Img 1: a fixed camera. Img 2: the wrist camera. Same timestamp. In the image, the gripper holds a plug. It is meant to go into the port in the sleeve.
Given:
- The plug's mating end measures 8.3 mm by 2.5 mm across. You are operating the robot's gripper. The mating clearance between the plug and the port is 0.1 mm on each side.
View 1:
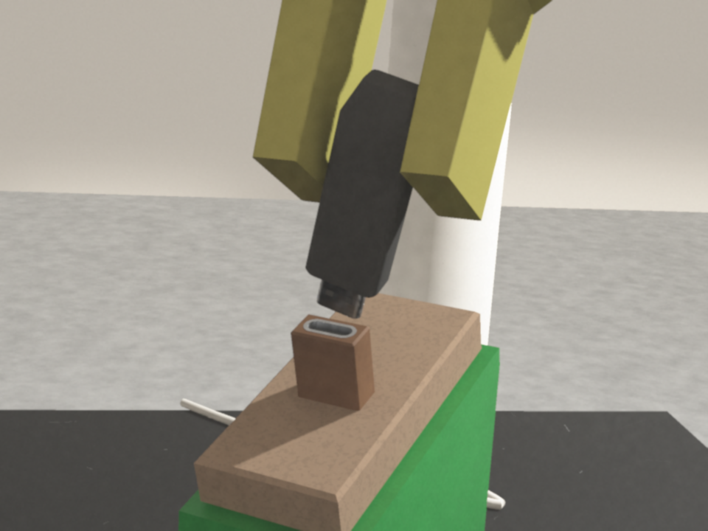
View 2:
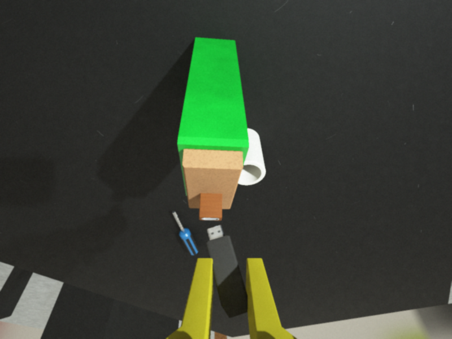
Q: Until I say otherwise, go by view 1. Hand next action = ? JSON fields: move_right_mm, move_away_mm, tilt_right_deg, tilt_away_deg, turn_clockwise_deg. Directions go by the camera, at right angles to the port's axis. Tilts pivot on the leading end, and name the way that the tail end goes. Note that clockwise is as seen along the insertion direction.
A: {"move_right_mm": -1.8, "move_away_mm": 1.3, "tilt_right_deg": -16, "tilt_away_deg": 5, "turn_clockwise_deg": 5}
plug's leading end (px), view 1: (338, 309)
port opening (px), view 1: (329, 328)
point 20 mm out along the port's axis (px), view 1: (319, 226)
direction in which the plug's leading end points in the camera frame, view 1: [-0.20, 0.82, 0.54]
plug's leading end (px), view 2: (214, 227)
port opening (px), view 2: (210, 218)
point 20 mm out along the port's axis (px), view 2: (209, 257)
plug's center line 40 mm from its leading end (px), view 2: (236, 307)
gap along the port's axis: 4.5 mm
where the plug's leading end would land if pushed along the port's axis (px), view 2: (214, 219)
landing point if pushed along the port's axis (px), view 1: (340, 331)
